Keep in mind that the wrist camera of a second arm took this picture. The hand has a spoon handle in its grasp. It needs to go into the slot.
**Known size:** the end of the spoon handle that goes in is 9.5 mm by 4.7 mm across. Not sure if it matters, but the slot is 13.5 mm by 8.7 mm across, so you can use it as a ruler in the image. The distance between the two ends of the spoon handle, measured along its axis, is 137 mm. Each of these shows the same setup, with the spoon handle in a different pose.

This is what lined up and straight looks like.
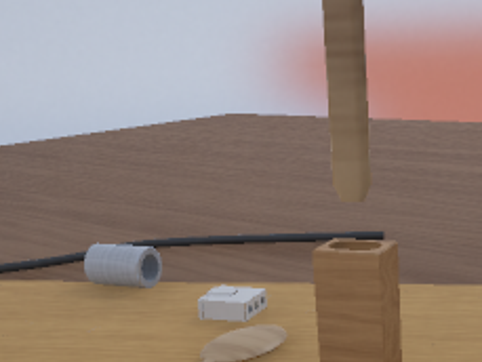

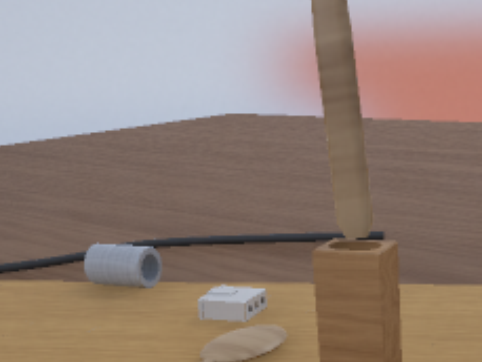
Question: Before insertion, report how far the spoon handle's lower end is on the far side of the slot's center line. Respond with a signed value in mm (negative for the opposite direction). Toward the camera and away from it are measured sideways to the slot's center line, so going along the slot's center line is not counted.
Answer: +4
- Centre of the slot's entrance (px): (355, 245)
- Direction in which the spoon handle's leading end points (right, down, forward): [0.12, 0.97, 0.20]

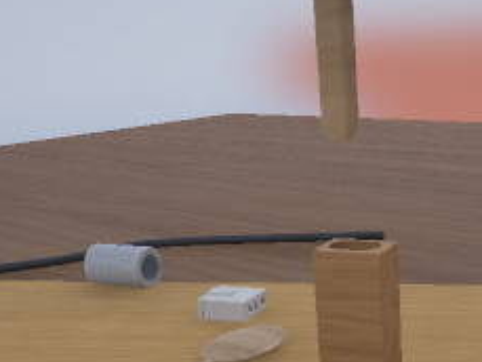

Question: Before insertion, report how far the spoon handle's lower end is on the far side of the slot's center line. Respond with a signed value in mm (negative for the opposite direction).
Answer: -5
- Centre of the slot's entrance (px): (355, 245)
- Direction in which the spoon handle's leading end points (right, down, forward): [0.05, 0.92, 0.39]

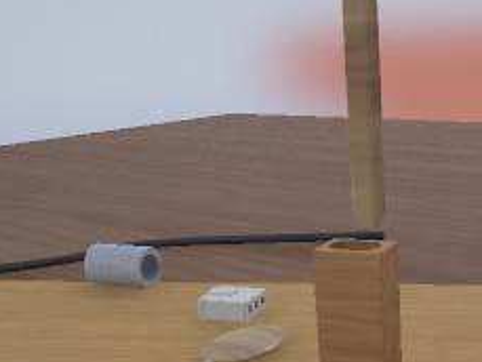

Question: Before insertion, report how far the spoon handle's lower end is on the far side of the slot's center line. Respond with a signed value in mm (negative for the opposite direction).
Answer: +1
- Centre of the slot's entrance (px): (355, 245)
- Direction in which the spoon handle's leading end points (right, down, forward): [0.05, 0.93, 0.35]

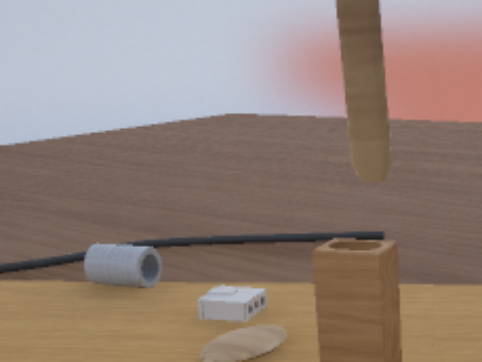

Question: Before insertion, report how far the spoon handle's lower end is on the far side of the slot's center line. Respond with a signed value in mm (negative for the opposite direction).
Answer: -2
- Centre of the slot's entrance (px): (355, 245)
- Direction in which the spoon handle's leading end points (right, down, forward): [0.09, 0.90, 0.42]

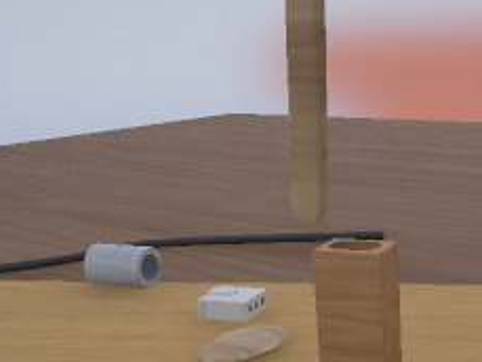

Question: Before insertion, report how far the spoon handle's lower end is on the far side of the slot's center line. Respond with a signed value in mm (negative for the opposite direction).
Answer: +5
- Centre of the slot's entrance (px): (355, 245)
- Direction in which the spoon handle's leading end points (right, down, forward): [0.00, 0.93, 0.37]
